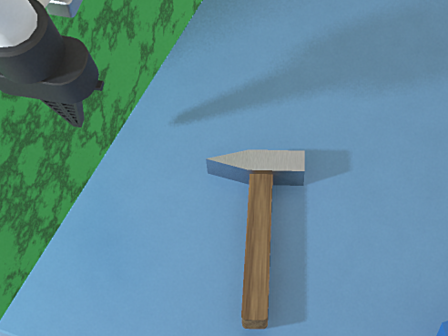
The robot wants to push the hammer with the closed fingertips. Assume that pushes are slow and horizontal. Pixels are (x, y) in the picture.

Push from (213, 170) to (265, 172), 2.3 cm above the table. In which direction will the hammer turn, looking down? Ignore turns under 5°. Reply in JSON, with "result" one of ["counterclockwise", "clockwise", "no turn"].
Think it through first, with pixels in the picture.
In the picture, it goes mostly right.
The center of mass is at (264, 174).
The push's line passes through the center of mass.
Pushing right, through the center of mass, slides it with almost no turn.
Answer: {"result": "no turn"}
